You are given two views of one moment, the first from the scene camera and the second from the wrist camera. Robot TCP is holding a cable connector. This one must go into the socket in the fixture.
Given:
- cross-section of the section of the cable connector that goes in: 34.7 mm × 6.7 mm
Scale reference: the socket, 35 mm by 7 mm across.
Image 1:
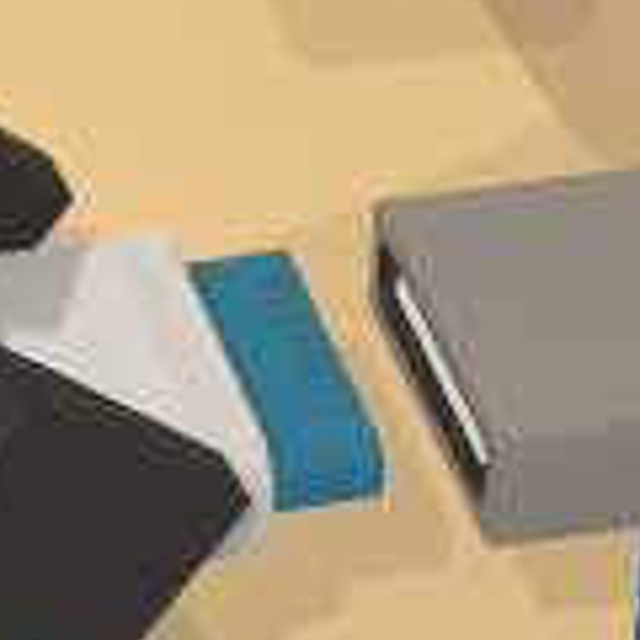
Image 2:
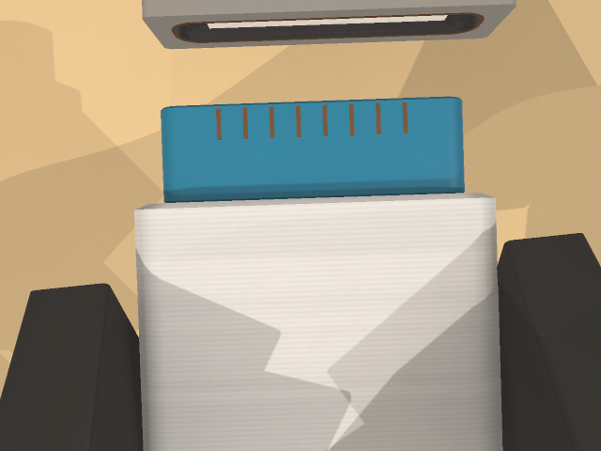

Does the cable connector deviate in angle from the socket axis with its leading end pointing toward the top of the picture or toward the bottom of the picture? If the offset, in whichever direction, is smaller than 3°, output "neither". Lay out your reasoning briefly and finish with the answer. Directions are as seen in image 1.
Leading end at x=332, y=370
10 mm back along its center line: x=228, y=386
If it were straight, that would be at x=228, y=383
The difference has a component of 2.4 px toward the bottom of the picture
At about 10.8 px/mm, that's 2.4 / 10.8 = 0.2 mm
Its back end leans asin(0.2 / 10) = 1° that way, so its leading end points toward the top of the picture
=> neither
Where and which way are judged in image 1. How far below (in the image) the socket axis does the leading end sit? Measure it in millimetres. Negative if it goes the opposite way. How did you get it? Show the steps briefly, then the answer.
Leading end at x=332, y=370, socket at x=431, y=371
Gap along the axis ≈ 8.9 mm
Pushed straight in, it lands at x=424, y=358
Its miss has a component of 13.3 px toward the top of the picture
Scale that way ≈ 10.75 px/mm
Offset = 13.3 / 10.75 = 1.2 mm
=> -1.2
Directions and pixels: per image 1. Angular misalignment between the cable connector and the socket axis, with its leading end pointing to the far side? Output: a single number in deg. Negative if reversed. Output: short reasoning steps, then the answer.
Leading end at x=332, y=370
10 mm back along its center line: x=228, y=386
If it were straight, that would be at x=228, y=383
The difference has a component of 0.4 px to the far side
At about 2.49 px/mm, that's 0.4 / 2.49 = 0.2 mm
Its back end leans asin(0.2 / 10) = 1° that way, so its leading end points to the near side
=> -1
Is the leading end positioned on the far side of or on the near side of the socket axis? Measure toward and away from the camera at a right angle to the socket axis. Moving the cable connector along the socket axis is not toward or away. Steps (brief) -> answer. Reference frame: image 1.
Image 1: leading end at x=332, y=370, socket at x=431, y=371
Image 2: leading end at x=310, y=105, socket at x=327, y=28
Let g be the gap along the axis, d the offset away from image 1's camera, and s the offset downward in image 1
s ≈ -1.2 mm
In image 1 it looks 9.1 mm out along the axis: 0.97 g + 0.26 d = 9.1
In image 2 it looks -2.2 mm across the axis (right is positive): -0.83 d + 0.55 s = -2.2
Solving: g = 8.9 mm, d = 1.9 mm
=> Far side
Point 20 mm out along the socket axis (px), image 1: x=224, y=397
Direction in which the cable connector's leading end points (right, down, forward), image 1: [0.97, -0.16, 0.18]
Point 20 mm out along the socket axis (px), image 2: x=332, y=199
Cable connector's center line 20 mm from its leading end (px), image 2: x=316, y=276
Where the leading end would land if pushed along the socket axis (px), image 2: x=308, y=29
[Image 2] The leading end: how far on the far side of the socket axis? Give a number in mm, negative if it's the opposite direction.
0.0
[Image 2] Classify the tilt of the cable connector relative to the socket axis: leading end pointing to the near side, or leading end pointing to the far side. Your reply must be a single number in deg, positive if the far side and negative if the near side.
-2
